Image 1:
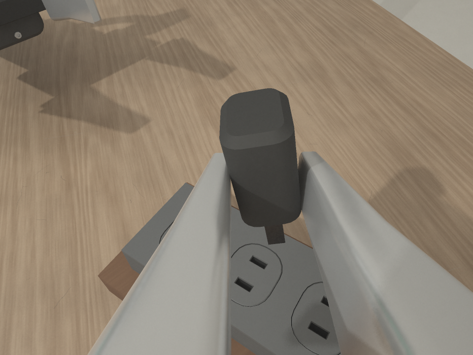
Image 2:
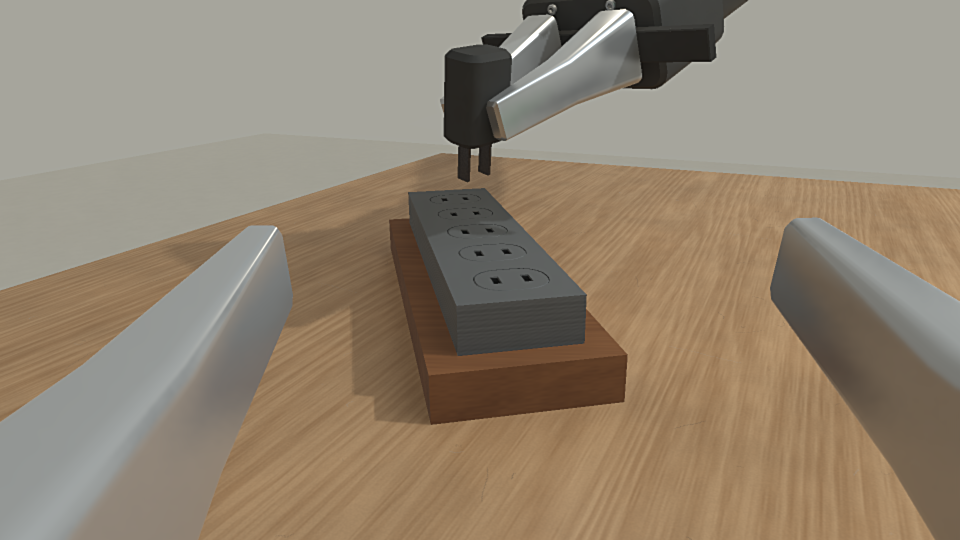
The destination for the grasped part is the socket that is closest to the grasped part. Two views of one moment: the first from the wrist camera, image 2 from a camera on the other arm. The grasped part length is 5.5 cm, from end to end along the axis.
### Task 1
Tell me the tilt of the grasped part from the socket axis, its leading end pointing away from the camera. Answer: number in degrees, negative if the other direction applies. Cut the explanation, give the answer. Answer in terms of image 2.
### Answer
10

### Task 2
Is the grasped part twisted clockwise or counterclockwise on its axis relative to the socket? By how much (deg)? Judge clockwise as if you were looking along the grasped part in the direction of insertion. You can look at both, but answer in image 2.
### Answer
Counterclockwise, 34 deg

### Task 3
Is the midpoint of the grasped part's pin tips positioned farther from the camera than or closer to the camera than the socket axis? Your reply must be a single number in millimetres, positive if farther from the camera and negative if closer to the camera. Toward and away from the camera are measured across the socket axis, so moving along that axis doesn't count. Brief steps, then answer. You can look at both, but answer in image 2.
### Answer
Image 2: leading end at (474, 176), socket at (492, 252)
Image 1: leading end at (275, 228), socket at (251, 273)
Let g be the gap along the axis, d the offset away from image 2's camera, and s the offset to the right in image 2
s ≈ -7.9 mm
In image 2 it looks 33.4 mm out along the axis: 0.95 g + 0.31 d = 33.4
In image 1 it looks 8.8 mm across the axis (right is positive): 0.75 d - 0.66 s = 8.8
Solving: g = 33.6 mm, d = 4.8 mm
Answer: 4.8

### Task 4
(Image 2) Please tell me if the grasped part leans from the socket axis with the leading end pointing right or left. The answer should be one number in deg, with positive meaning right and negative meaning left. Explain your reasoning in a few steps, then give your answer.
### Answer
Leading end at (474, 176)
50 mm back along its center line: (478, 61)
If it were straight, that would be at (472, 58)
The difference has a component of 6.5 px right
At about 2.43 px/mm, that's 6.5 / 2.43 = 2.7 mm
Its top leans asin(2.7 / 50) = 3° that way, so its leading end points left
Answer: -3

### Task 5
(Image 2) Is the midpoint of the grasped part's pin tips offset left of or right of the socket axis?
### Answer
Left

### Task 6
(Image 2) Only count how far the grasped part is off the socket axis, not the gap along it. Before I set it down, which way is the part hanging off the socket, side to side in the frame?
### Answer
Left
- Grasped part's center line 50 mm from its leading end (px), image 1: (256, 123)
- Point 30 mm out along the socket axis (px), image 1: (252, 239)
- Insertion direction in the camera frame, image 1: [0.02, 0.65, 0.76]
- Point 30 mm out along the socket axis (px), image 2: (492, 186)
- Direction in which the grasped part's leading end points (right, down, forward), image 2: [-0.04, 0.87, 0.49]
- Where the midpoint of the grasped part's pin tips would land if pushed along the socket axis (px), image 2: (475, 249)
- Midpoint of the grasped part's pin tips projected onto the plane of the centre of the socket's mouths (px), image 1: (270, 267)

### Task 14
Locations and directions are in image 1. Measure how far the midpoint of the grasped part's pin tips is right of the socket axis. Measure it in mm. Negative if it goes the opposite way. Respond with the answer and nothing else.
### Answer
8.6
